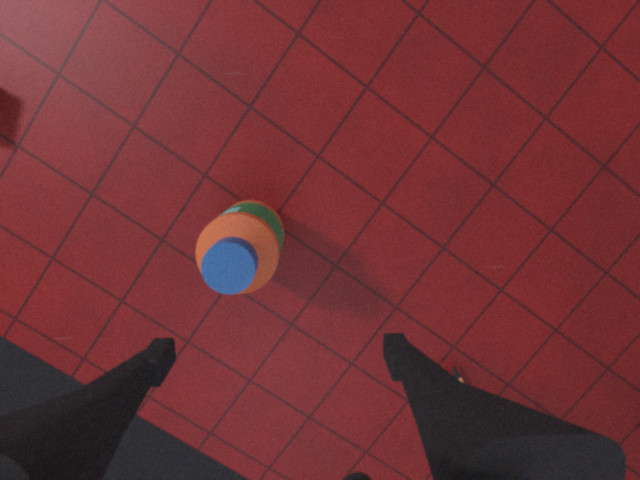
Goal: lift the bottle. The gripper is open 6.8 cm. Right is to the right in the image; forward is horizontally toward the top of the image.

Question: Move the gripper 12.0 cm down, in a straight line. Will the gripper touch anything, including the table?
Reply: Yes.

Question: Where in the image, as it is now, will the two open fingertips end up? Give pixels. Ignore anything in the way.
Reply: (235, 257) and (348, 255)

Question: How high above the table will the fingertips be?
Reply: 6.0 cm

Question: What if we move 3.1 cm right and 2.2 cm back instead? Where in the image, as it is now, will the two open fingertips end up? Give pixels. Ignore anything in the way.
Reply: (271, 406) and (469, 401)

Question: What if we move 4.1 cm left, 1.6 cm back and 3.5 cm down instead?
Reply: (103, 346) and (269, 343)

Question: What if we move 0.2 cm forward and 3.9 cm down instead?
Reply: (203, 301) and (367, 297)

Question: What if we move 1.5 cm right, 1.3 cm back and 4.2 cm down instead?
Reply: (242, 332) and (399, 329)

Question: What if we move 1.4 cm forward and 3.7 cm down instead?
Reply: (200, 275) and (368, 272)

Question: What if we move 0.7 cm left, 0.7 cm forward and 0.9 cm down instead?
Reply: (162, 317) and (359, 313)

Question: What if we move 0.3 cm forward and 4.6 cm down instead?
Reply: (207, 294) and (364, 291)
